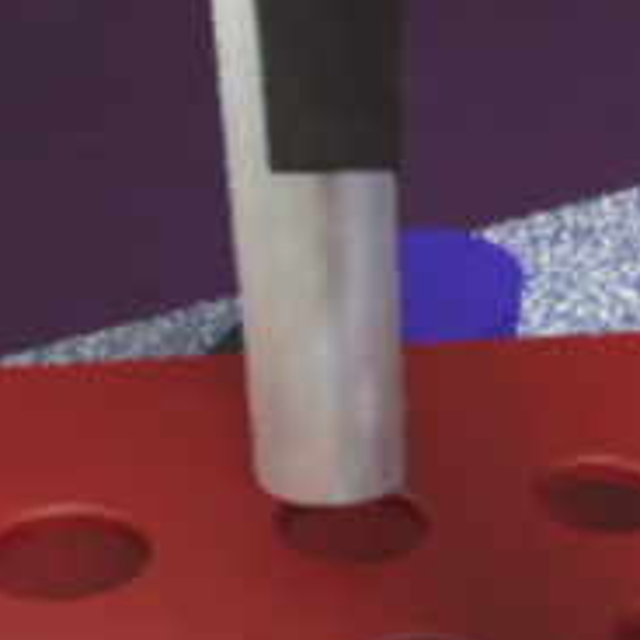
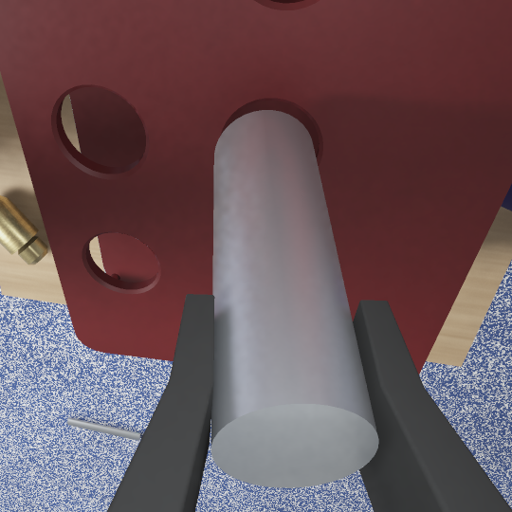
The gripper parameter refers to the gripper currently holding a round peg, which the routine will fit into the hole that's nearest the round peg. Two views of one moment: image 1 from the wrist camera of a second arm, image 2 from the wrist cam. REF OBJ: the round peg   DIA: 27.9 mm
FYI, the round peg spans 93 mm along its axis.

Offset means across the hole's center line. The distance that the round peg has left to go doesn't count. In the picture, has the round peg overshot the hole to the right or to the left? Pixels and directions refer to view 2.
It has overshot to the left.
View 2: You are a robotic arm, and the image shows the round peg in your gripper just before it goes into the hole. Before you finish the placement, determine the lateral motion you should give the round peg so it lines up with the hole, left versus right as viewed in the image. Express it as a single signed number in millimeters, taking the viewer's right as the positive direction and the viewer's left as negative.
+2 mm
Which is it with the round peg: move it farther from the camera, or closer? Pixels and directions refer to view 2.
Move it farther from the camera, 4 mm.
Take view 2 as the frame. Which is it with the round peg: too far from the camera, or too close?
Too close to the camera, 4 mm.
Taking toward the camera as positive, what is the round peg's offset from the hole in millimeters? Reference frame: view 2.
4 mm
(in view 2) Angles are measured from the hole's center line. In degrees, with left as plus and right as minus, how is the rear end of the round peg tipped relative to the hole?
-9°
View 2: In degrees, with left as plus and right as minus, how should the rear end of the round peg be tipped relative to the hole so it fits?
+9°
